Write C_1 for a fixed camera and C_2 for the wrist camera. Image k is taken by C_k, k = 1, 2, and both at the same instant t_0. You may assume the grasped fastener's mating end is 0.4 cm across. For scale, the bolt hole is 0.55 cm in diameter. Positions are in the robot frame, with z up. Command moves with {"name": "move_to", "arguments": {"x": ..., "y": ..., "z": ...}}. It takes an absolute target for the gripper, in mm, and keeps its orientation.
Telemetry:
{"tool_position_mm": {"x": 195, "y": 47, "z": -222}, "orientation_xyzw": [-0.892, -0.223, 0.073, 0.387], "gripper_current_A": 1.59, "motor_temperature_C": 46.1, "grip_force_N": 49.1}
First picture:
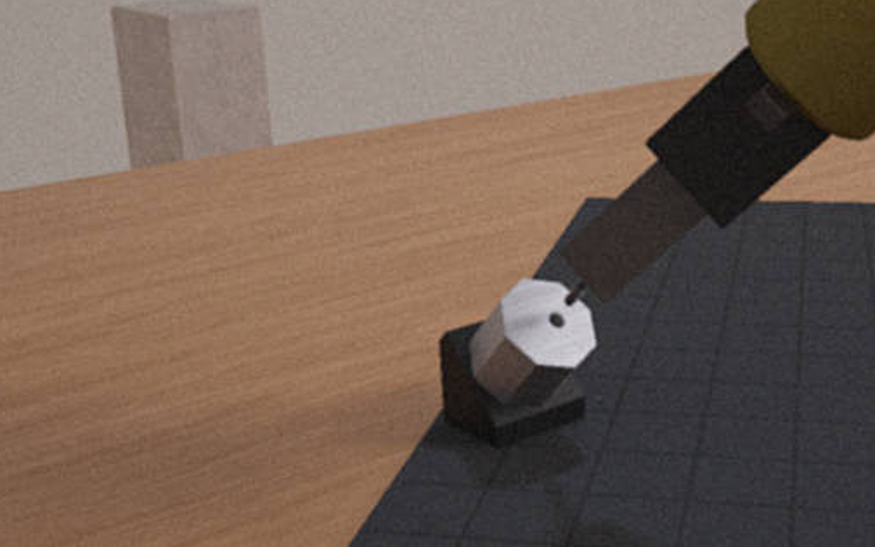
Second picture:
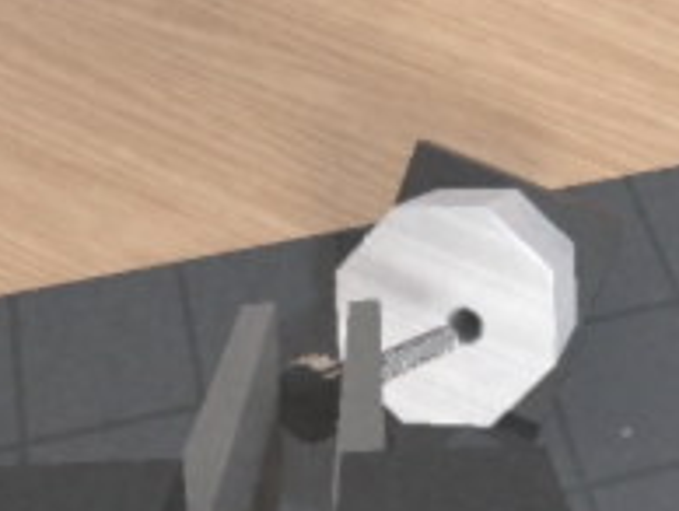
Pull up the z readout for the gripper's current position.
-222
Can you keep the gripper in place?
{"name": "move_to", "arguments": {"x": 195, "y": 47, "z": -222}}
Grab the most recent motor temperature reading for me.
46.1 C
